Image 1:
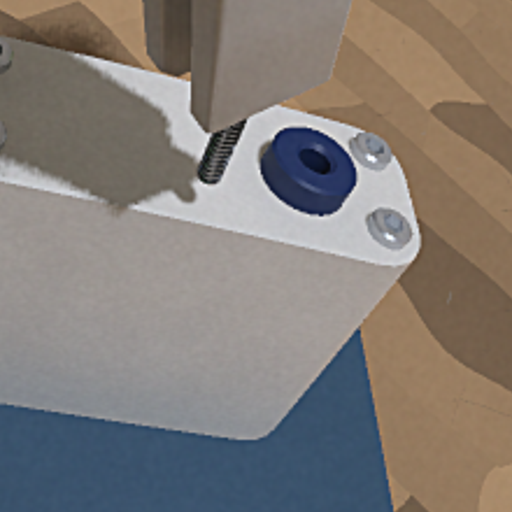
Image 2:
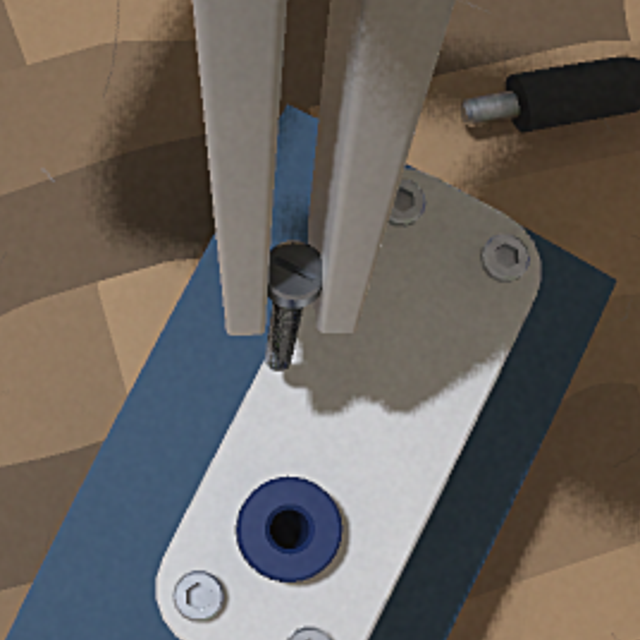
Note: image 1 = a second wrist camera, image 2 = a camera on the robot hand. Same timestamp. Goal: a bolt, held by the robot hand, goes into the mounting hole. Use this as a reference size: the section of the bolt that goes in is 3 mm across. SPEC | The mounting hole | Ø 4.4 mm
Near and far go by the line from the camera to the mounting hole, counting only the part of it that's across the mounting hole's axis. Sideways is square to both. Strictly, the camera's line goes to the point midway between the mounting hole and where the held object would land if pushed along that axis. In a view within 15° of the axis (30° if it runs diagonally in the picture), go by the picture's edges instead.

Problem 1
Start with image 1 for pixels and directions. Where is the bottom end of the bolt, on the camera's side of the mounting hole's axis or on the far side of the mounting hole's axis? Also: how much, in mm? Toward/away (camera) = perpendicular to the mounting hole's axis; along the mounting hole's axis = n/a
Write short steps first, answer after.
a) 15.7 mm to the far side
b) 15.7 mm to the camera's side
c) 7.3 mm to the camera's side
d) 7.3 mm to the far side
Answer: Leading end at [208, 175], mounting hole at [317, 158]
Gap along the axis ≈ 1.6 mm
Pushed straight in, it lands at [202, 185]
Its miss has a component of 82.8 px towards the camera
Scale that way ≈ 5.26 px/mm
Offset = 82.8 / 5.26 = 15.7 mm
So: b
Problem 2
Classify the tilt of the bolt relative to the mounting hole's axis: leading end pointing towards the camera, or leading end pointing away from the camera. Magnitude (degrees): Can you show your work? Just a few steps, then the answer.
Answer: Leading end at [208, 175]
10 mm back along its center line: [235, 113]
If it were straight, that would be at [245, 111]
The difference has a component of 6.4 px towards the camera
At about 5.64 px/mm, that's 6.4 / 5.64 = 1.1 mm
Its rear end leans asin(1.1 / 10) = 6° that way, so its leading end points away from the camera
So: away, 6°
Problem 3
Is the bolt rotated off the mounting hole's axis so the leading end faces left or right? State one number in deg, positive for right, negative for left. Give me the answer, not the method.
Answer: +4
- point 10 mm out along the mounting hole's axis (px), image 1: [355, 100]
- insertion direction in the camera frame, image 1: [-0.40, 0.55, 0.73]
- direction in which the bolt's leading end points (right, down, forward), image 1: [-0.29, 0.51, 0.81]
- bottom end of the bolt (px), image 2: [278, 359]
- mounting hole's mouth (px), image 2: [290, 529]
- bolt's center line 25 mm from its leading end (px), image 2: [294, 270]
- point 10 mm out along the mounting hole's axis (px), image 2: [297, 525]
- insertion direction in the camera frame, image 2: [-0.07, -0.01, 1.00]
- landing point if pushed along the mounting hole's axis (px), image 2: [277, 362]
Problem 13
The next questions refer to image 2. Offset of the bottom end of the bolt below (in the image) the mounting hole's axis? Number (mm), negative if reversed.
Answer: -18.4
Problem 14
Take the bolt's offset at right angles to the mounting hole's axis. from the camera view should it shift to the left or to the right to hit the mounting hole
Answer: to the right
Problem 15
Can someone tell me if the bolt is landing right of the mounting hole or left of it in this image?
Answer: It's landing left of it.
